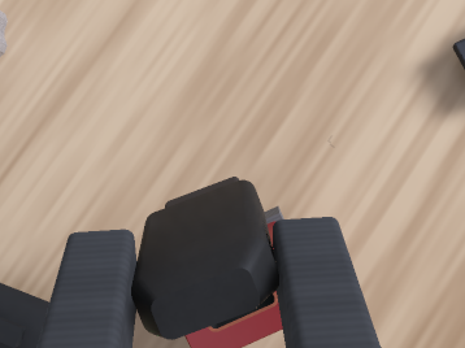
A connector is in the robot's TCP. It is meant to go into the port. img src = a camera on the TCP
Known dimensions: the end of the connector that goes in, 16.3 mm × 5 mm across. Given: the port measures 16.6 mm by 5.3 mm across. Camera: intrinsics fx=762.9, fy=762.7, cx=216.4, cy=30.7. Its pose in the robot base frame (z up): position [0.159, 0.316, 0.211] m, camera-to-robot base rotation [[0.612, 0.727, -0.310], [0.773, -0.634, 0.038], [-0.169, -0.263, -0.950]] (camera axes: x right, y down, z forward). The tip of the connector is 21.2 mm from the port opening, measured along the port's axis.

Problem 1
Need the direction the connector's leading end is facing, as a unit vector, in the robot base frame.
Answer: [-0.39, 0.09, -0.91]
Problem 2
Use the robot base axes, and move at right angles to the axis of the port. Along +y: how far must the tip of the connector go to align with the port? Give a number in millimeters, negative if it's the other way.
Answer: -13.8
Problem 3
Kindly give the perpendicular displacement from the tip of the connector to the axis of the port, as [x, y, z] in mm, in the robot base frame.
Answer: [26.6, -13.8, -10.2]
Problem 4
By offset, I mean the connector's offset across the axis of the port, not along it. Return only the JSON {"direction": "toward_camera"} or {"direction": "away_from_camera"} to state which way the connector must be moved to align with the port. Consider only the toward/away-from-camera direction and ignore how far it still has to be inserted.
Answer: {"direction": "away_from_camera"}
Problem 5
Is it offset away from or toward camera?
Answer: Toward
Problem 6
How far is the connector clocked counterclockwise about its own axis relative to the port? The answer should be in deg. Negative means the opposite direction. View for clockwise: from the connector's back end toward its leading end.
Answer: -4
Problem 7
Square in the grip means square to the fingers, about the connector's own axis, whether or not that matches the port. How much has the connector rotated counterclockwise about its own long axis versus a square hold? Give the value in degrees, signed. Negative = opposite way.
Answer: 18
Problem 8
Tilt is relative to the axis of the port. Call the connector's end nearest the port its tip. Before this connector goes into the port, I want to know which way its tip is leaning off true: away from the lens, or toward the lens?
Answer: Toward the lens
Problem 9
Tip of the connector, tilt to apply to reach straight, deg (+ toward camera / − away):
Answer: -4°
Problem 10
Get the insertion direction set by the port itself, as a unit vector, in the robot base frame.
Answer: [-0.32, 0.09, -0.94]
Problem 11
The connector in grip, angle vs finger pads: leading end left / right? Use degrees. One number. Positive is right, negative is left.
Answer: 0
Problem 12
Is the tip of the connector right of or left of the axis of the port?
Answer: Left
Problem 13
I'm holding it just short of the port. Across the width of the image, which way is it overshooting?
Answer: To the left.
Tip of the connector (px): [204, 199]
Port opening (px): [240, 306]
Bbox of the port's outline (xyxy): [203, 281, 276, 330]
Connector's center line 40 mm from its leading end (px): [205, 282]
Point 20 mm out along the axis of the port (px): [239, 344]
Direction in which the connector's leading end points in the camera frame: [-0.02, -0.10, 0.99]
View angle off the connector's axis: 18°
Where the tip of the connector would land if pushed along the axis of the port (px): [209, 176]
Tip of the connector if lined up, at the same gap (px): [239, 346]
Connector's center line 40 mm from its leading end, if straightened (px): [192, 266]
